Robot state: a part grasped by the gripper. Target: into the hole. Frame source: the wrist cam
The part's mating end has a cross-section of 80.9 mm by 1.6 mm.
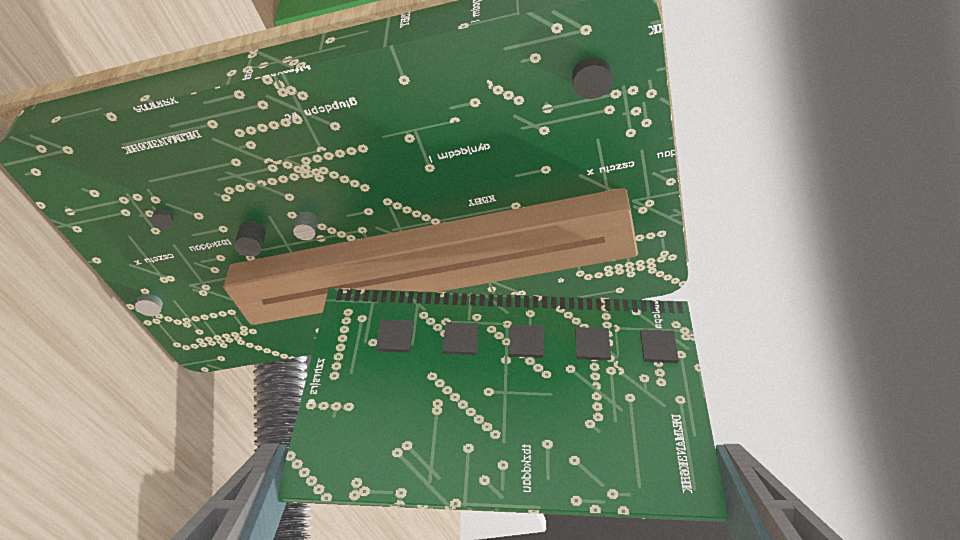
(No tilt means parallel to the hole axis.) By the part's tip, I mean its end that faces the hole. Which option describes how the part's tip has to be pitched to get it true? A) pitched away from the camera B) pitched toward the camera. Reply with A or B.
B

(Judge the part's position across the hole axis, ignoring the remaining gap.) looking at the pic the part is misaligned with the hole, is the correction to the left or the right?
to the left

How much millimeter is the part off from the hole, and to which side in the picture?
18 mm to the right

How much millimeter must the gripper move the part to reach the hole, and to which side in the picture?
18 mm to the left

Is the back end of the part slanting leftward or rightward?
It slants leftward.

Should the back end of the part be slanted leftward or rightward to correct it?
It should be slanted rightward.

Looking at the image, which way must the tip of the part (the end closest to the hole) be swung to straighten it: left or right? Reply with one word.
left

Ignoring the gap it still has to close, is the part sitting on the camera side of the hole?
No

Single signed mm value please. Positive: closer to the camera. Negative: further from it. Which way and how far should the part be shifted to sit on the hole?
3

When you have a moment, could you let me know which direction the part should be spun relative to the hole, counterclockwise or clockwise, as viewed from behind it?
Counterclockwise

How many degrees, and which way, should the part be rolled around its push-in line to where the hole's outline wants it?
15° counterclockwise.

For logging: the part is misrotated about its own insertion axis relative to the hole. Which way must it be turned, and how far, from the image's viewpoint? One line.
counterclockwise 15 degrees
